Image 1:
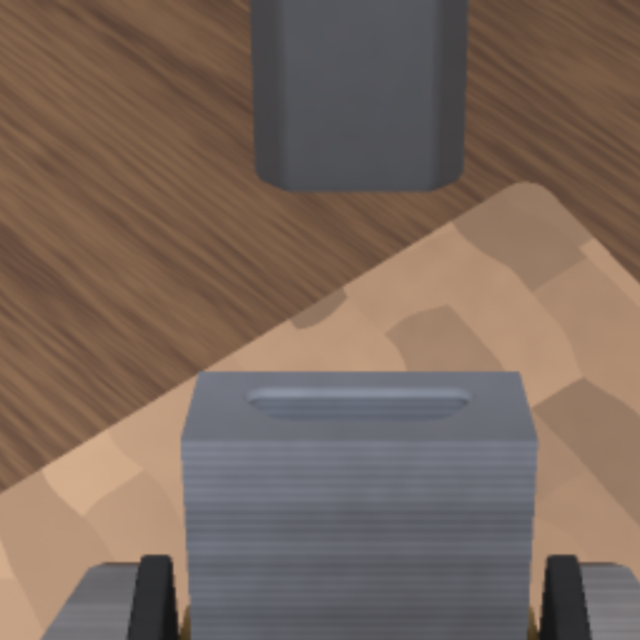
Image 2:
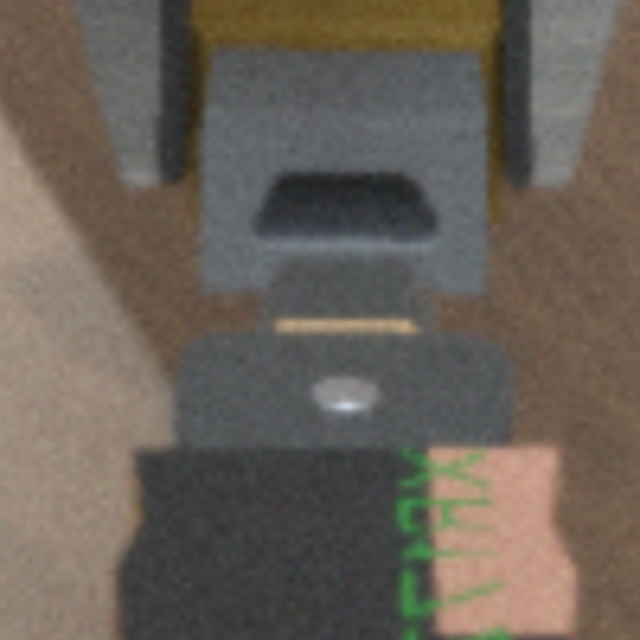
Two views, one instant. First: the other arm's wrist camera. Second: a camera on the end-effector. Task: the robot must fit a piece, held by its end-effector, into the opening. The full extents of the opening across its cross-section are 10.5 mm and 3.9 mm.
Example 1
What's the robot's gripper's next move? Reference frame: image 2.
It's lined up and straight, so push it straight in.
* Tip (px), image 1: (359, 185)
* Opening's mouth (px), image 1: (359, 403)
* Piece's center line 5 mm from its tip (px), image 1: (359, 66)
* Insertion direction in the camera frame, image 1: [0.00, 0.88, 0.47]
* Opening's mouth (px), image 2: (345, 209)
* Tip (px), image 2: (345, 283)
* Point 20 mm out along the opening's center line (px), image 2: (344, 364)
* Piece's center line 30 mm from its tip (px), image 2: (344, 568)
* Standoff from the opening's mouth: 10.1 mm
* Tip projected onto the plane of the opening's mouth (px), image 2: (345, 209)
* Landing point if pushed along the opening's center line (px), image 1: (359, 403)
